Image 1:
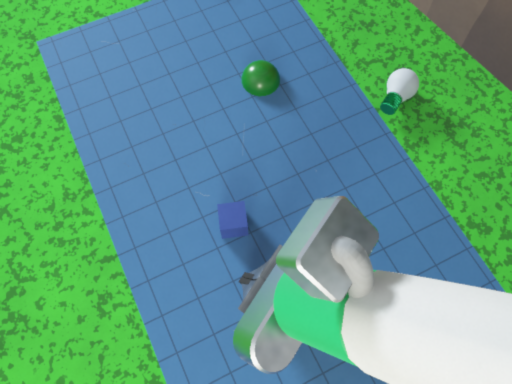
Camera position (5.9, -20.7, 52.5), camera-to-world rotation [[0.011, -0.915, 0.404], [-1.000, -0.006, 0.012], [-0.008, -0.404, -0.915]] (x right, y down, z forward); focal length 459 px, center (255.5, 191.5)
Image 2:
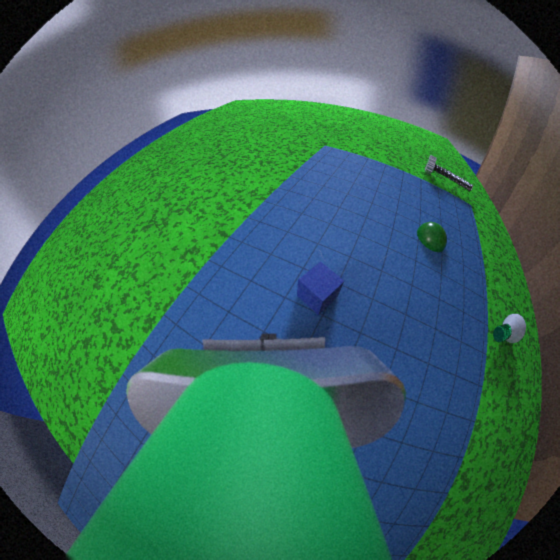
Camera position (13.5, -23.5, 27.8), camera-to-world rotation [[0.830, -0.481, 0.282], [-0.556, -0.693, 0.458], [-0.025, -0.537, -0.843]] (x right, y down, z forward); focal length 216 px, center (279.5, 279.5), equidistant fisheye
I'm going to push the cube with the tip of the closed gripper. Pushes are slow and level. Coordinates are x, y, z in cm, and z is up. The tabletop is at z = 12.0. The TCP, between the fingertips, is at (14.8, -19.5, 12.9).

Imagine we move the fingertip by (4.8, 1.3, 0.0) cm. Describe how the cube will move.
It slides along with almost no turn.
